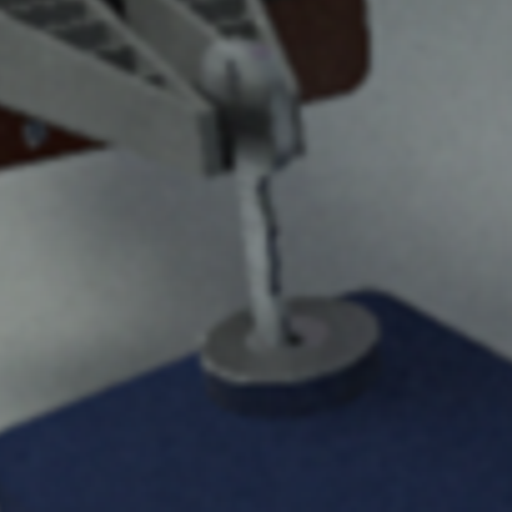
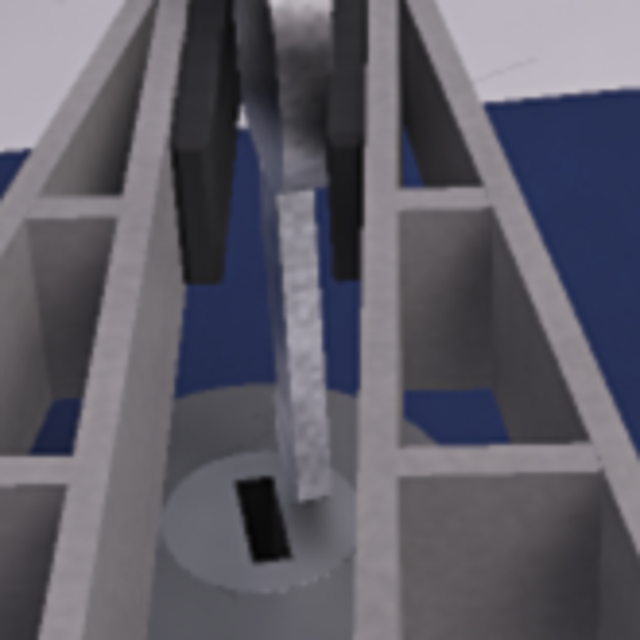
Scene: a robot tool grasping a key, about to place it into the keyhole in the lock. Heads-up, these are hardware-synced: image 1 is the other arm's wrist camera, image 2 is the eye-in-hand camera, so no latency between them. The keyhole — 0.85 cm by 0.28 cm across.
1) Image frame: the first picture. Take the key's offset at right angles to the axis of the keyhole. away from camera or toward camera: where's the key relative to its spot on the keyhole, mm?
toward camera, 3 mm
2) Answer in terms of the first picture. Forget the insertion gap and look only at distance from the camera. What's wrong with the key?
Too close to the camera.
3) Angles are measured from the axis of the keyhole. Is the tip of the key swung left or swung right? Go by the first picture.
It's swung left.
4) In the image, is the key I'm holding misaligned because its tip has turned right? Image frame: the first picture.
No
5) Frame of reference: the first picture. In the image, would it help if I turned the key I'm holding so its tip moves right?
Yes
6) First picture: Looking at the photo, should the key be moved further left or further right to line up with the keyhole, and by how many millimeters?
Further right, 2 mm
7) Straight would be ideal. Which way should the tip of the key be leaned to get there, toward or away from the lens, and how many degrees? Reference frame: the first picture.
Away from the lens, 3.7°
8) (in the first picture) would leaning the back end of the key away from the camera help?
no
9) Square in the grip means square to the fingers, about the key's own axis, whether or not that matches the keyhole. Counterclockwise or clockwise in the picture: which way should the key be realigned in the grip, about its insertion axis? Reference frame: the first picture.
clockwise
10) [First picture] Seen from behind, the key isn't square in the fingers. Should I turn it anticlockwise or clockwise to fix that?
clockwise
